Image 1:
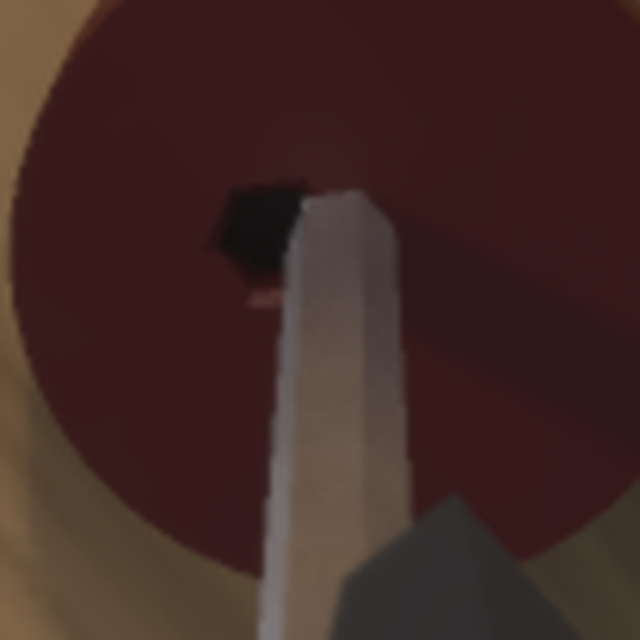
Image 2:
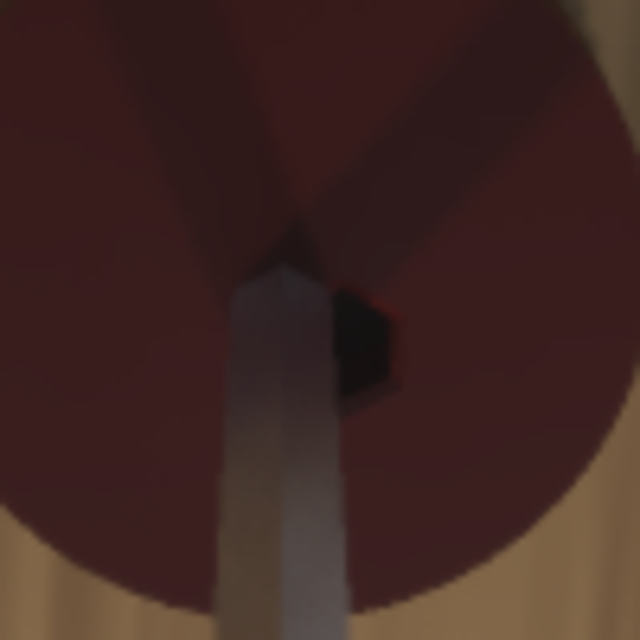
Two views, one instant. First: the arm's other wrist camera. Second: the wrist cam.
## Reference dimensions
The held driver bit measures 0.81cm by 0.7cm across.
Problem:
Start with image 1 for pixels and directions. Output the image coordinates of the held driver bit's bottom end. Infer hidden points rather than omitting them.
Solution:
[341, 236]
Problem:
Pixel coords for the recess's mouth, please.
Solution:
[275, 244]
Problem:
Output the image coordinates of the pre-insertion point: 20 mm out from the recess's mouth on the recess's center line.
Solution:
[267, 331]
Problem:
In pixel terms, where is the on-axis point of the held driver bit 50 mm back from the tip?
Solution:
[338, 493]
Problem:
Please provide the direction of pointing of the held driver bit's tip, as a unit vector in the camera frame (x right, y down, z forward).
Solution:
[0.00, -0.28, 0.96]
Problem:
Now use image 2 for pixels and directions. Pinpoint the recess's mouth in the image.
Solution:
[340, 349]
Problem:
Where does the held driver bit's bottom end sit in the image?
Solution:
[281, 316]
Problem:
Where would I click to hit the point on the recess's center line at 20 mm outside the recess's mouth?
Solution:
[346, 446]
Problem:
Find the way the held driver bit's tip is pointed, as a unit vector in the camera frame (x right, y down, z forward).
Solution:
[0.00, -0.28, 0.96]
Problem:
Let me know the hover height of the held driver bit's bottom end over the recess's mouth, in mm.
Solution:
0.2 mm
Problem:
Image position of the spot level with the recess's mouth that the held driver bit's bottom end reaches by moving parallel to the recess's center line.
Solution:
[281, 315]
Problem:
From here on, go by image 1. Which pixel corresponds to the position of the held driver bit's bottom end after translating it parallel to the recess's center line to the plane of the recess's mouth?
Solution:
[341, 235]
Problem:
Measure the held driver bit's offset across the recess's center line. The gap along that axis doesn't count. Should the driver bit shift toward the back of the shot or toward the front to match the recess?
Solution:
Toward the back
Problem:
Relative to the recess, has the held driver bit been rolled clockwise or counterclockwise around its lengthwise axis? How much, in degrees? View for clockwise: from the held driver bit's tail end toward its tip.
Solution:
Counterclockwise, 3°
